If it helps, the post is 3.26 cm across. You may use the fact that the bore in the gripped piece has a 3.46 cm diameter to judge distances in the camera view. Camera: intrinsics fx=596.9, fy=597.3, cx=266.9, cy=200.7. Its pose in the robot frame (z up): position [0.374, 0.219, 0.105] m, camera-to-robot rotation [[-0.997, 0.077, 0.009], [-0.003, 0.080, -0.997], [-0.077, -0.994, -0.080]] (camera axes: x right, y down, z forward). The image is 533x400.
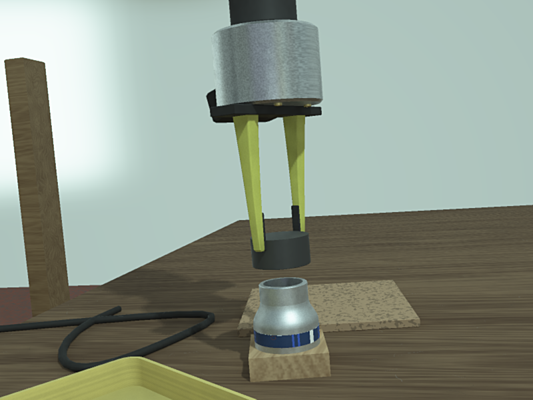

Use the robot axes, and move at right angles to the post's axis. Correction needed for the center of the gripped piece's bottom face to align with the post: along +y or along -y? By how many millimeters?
Hard to tell from this view: probably between 7.0 mm -y and 7.0 mm +y. I'd look again from closer, or from another side.
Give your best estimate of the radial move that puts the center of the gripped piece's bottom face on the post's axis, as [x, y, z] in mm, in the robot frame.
[0.1, -0.7, 0.0]
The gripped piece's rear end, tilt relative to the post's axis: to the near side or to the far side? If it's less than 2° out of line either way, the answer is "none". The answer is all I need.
none
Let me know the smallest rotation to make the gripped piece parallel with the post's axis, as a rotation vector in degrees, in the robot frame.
[0, 0, 0]
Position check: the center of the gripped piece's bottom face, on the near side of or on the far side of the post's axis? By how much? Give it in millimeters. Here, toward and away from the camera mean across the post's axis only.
Hard to tell from this view: probably between 10.0 mm to the near side and 3.0 mm to the far side. A closer look or another angle would help.
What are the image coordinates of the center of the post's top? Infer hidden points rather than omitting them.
(282, 282)
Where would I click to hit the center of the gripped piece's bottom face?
(281, 264)
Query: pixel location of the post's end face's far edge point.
(282, 277)
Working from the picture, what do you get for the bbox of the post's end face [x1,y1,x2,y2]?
[259, 277, 306, 287]
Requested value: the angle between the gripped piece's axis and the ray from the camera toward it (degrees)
79
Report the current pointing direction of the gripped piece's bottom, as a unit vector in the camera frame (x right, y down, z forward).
[0.08, 0.99, 0.08]
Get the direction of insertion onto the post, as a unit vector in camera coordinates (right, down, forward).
[0.08, 0.99, 0.08]
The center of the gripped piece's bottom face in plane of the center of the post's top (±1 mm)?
no
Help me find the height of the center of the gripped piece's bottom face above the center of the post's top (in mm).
12.6
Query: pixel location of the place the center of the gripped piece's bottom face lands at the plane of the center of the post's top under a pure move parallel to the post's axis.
(283, 282)
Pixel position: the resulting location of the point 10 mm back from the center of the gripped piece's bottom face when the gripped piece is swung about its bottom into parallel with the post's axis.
(280, 249)
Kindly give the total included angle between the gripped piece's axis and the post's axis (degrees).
0
